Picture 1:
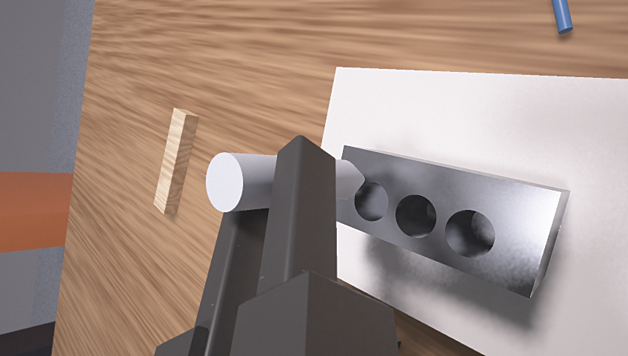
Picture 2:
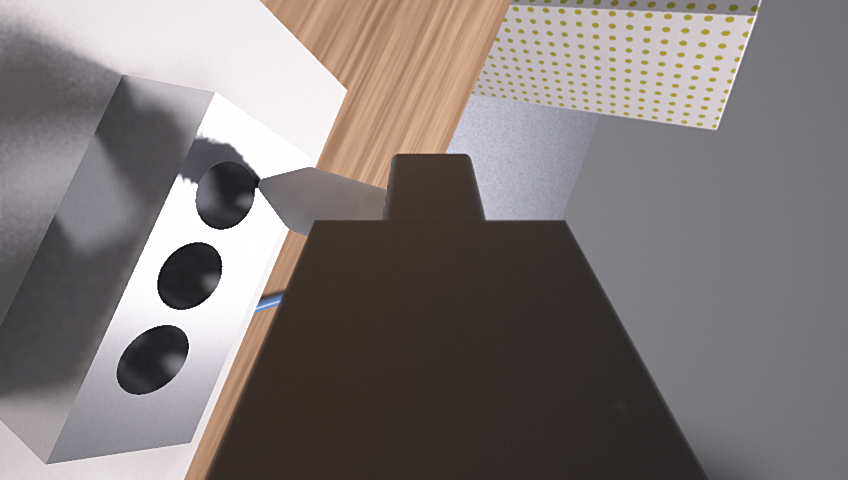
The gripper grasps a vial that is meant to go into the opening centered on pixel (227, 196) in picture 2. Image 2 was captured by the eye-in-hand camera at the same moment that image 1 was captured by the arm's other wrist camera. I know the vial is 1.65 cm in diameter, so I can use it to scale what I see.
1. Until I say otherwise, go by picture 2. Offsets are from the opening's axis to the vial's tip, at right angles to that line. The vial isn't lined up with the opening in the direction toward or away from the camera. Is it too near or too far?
Too far

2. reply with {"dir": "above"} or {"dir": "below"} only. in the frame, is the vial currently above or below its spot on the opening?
{"dir": "above"}

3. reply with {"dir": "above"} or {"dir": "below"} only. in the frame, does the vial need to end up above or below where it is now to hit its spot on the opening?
{"dir": "below"}

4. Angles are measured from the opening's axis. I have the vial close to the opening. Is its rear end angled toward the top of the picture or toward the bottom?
Bottom
